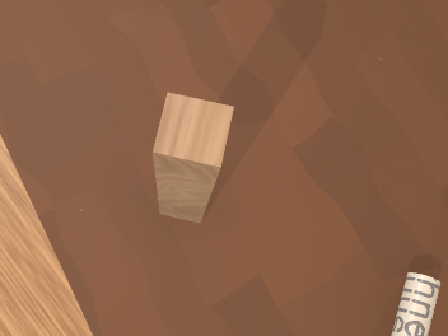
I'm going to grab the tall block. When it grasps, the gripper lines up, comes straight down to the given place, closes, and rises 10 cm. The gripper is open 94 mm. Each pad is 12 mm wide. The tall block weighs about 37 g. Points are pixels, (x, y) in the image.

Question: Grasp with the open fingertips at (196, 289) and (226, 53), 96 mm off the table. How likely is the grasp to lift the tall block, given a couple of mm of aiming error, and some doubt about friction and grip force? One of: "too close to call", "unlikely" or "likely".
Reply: likely
